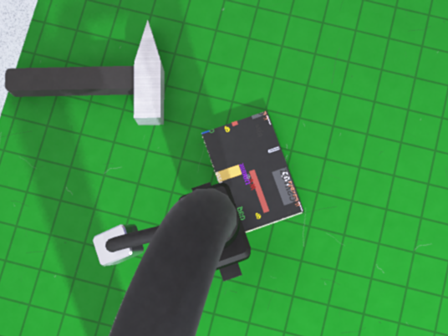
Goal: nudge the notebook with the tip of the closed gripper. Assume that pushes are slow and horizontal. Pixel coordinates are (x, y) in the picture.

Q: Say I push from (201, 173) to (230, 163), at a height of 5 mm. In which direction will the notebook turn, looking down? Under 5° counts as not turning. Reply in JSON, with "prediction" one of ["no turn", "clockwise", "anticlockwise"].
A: {"prediction": "clockwise"}
